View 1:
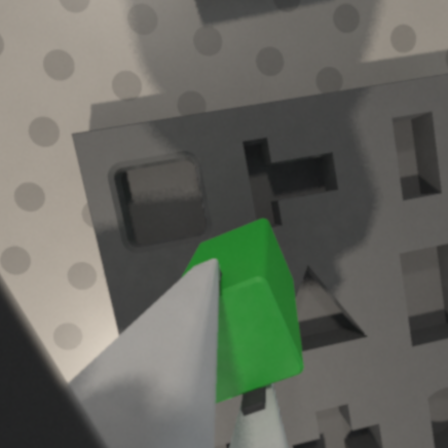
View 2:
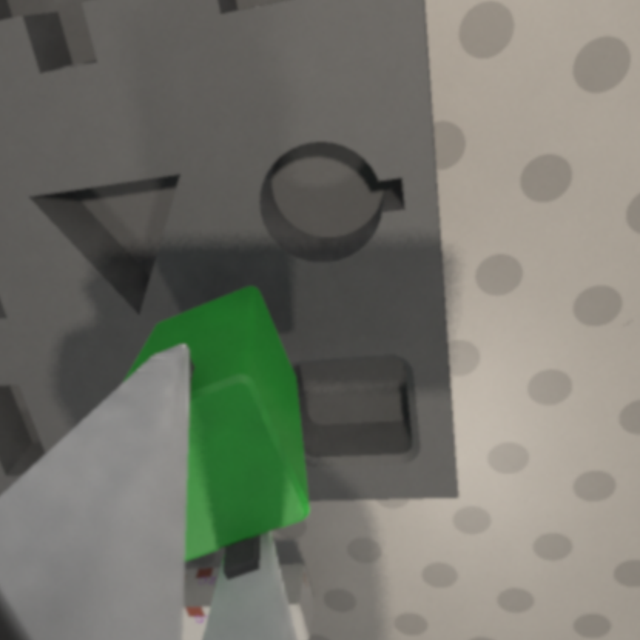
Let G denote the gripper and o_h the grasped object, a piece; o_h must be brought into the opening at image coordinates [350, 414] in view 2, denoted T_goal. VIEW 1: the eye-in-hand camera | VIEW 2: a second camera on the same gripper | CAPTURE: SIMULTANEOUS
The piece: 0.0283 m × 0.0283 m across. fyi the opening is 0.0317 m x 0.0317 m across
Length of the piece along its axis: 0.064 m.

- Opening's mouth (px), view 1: (161, 202)
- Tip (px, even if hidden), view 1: (246, 263)
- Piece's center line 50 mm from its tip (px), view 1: (236, 320)
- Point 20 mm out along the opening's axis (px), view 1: (156, 202)
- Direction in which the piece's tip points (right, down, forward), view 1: [0.02, -0.31, 0.95]
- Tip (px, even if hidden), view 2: (226, 353)
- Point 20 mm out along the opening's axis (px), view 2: (346, 458)
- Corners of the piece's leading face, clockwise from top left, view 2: (156, 326), (254, 287), (293, 380), (199, 416)
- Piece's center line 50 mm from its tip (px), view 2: (209, 439)
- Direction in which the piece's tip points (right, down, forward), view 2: [0.02, -0.31, 0.95]
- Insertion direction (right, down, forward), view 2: [0.18, -0.47, 0.86]
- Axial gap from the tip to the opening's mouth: 12.6 mm
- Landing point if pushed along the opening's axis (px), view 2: (236, 331)
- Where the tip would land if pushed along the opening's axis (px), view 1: (243, 259)
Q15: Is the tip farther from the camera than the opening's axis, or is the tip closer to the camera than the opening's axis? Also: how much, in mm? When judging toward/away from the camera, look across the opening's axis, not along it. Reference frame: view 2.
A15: Closer, 16.2 mm
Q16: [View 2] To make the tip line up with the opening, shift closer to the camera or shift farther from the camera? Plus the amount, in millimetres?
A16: Farther, 16.2 mm
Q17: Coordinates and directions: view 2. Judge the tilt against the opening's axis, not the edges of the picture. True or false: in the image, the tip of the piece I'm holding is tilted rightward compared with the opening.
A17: False
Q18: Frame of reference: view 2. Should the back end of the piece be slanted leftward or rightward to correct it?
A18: It should be slanted leftward.
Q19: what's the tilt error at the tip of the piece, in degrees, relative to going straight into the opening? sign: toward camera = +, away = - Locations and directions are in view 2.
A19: -12°
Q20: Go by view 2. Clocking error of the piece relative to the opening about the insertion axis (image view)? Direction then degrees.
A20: CCW 13 deg
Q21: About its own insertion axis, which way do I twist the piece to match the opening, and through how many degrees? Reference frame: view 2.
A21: Clockwise, through 13 degrees.
